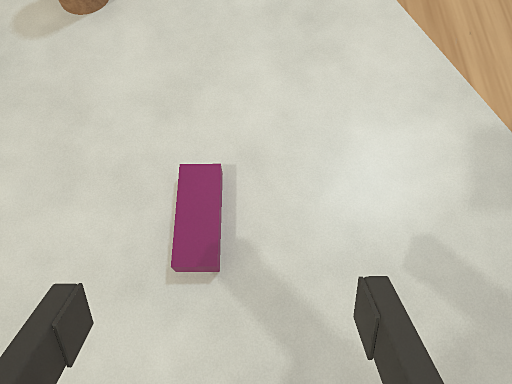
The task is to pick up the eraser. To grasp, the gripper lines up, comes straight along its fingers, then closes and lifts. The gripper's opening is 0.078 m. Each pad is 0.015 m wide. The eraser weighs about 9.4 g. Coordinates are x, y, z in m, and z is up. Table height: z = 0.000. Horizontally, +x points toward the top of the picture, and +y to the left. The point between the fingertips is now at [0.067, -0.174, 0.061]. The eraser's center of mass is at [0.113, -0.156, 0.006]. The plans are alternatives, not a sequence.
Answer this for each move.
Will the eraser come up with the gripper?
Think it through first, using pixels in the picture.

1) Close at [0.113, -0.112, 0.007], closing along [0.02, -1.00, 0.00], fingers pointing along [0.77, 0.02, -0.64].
Open fingertips: [25, 217] and [188, 213]
Their height above the table: 0.007 m
Way in: a finger hits the eraser at [187, 244].
Answer: No.

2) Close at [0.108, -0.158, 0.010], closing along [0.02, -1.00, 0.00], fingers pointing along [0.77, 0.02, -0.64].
Open fingertips: [118, 225] and [286, 221]
Their height above the table: 0.010 m
Way in: clear.
The fingers overlap it by 0.011 m from their tips.
Width at the pads: 0.020 m
Once gripped, the pads press on it head-on.
Weight: about 9.4 g
Center of mass: [199, 216]
The pads can hold that.
Answer: Yes.
